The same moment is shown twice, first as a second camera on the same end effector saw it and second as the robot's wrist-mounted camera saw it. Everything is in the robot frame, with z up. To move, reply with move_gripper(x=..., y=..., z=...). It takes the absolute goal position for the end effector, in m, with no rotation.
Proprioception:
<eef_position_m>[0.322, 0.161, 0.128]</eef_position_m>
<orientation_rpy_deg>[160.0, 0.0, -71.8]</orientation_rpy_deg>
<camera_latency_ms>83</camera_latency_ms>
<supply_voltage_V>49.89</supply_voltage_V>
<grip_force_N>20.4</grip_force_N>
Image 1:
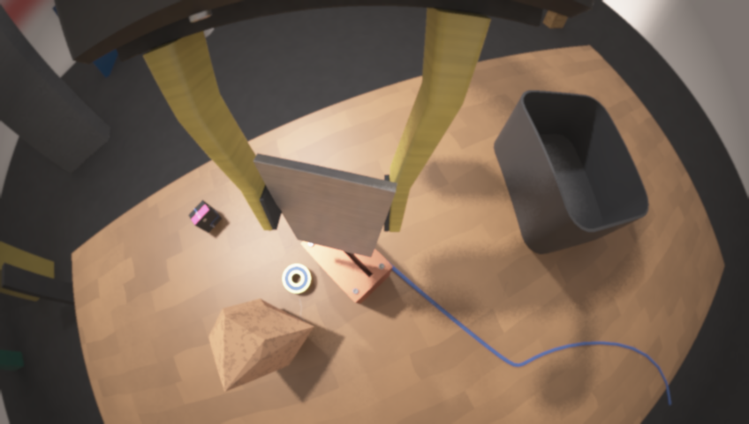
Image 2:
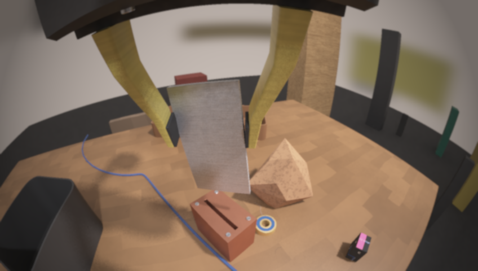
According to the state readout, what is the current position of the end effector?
[0.322, 0.161, 0.128]
